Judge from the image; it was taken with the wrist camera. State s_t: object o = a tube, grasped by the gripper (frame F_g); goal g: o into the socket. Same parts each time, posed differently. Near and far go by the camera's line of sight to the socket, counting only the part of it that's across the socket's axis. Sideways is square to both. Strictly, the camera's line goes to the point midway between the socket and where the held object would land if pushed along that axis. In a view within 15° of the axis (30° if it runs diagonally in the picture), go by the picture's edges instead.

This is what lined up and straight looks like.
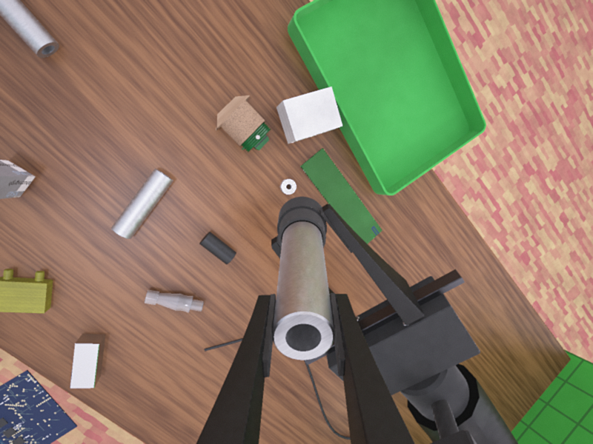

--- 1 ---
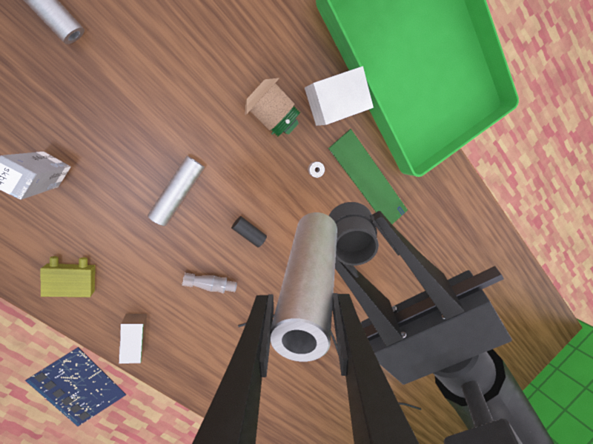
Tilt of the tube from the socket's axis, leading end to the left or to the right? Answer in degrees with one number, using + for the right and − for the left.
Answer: 6.4
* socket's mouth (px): (355,247)

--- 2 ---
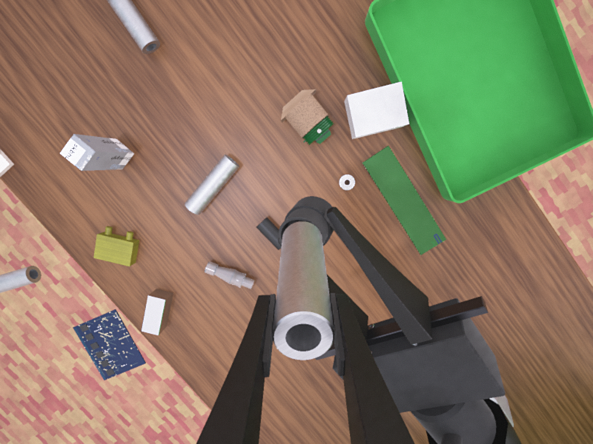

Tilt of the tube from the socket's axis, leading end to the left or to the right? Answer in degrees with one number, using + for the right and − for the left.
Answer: -14.8
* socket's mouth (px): (300,238)

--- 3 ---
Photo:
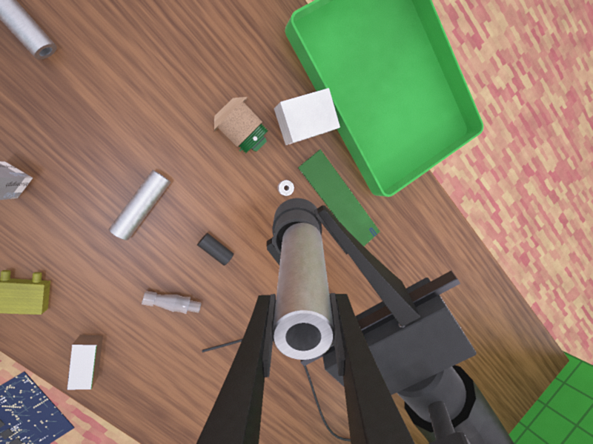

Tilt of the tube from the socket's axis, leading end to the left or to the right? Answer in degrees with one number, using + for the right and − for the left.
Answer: 0.0
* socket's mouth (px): (297,240)

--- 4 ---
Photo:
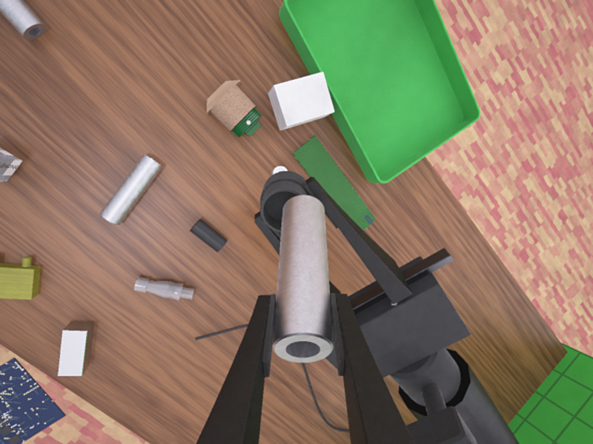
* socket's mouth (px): (284,211)

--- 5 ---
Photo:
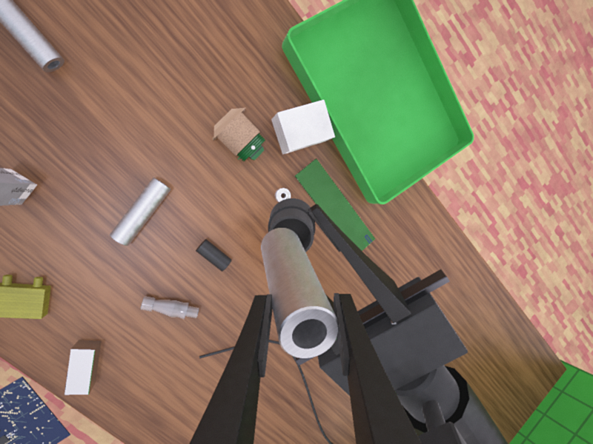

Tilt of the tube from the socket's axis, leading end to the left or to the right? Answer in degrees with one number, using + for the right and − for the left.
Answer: -10.2
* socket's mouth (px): (291,237)
